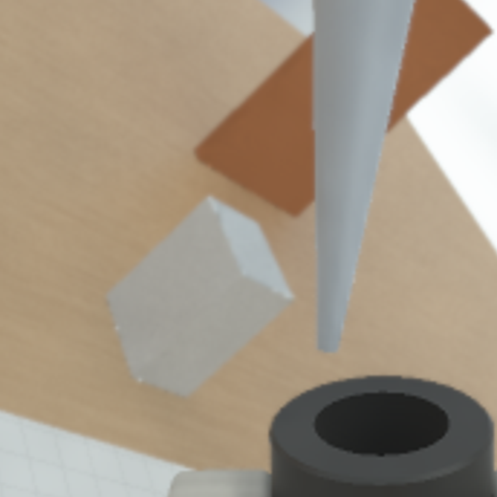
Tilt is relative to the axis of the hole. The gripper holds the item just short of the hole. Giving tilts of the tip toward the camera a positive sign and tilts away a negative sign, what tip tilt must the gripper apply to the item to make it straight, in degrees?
-9°

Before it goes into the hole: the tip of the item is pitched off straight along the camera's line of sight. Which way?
Toward the lens

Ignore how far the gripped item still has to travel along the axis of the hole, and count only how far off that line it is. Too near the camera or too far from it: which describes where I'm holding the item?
Too far from it.

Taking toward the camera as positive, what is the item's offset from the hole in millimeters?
-1.2 mm

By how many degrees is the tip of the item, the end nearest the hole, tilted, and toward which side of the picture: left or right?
7° to the left

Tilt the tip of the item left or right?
Right

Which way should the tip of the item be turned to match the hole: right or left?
Right

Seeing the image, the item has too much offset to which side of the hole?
The left

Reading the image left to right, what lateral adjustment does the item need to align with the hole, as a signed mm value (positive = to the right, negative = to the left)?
+4.8 mm
